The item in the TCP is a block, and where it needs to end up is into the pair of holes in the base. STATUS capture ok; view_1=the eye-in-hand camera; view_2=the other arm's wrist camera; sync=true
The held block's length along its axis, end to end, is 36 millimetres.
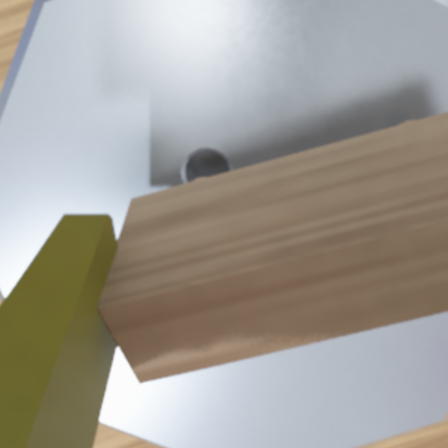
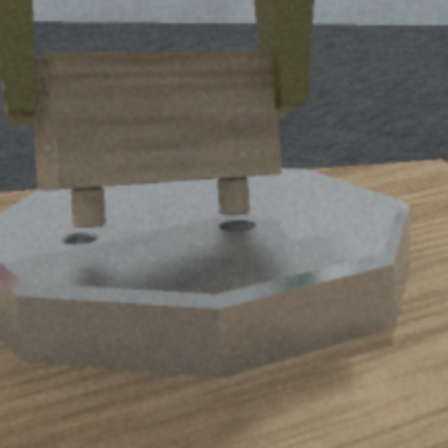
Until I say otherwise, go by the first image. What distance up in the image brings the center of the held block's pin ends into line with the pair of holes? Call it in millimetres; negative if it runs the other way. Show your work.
Leading end at (306, 166), pair of holes at (311, 179)
Gap along the axis ≈ 3.4 mm
Pushed straight in, it lands at (305, 161)
Its miss has a component of 17.6 px up in the image
Scale that way ≈ 5.81 px/mm
Offset = 17.6 / 5.81 = 3.0 mm
Answer: -3.0

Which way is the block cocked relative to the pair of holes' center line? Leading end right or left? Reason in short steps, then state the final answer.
Leading end at (306, 166)
30 mm back along its center line: (309, 273)
If it were straight, that would be at (316, 224)
The difference has a component of 6.5 px left
At about 7.71 px/mm, that's 6.5 / 7.71 = 0.8 mm
Its tail end leans asin(0.8 / 30) = 2° that way, so its leading end points right
Answer: right

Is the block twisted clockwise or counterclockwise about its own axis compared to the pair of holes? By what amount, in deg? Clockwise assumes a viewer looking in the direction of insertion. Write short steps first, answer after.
Across its leading end, its midline runs from (187, 199) to (432, 132)
Matched to the pair of holes, that would run from (178, 158) to (432, 174)
So it's rolled about 21° counterclockwise
Answer: counterclockwise, 21°

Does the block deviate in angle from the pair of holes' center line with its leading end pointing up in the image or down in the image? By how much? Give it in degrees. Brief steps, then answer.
Leading end at (306, 166)
30 mm back along its center line: (309, 273)
If it were straight, that would be at (316, 224)
The difference has a component of 51.5 px down in the image
At about 7.26 px/mm, that's 51.5 / 7.26 = 7.1 mm
Its tail end leans asin(7.1 / 30) = 14° that way, so its leading end points up in the image
Answer: up, 14°

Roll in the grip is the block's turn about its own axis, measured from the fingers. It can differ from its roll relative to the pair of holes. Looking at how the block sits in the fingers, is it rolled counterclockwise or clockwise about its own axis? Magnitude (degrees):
counterclockwise, 16°

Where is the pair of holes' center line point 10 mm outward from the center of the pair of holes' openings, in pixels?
(314, 195)

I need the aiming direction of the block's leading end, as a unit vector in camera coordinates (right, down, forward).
[-0.02, -0.56, 0.83]

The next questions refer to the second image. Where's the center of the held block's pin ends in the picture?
(164, 220)

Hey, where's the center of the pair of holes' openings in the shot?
(159, 232)

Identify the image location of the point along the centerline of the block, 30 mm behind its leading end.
(156, 83)

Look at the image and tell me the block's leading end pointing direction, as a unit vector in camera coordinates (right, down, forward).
[0.06, 0.99, -0.13]

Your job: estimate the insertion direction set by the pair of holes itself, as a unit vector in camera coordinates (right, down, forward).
[0.05, 0.99, 0.11]

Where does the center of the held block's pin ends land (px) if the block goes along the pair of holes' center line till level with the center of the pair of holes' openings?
(165, 235)

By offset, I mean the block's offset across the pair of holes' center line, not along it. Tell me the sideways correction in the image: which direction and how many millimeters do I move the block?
Left, 1.3 mm

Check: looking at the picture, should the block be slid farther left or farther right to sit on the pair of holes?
Farther left
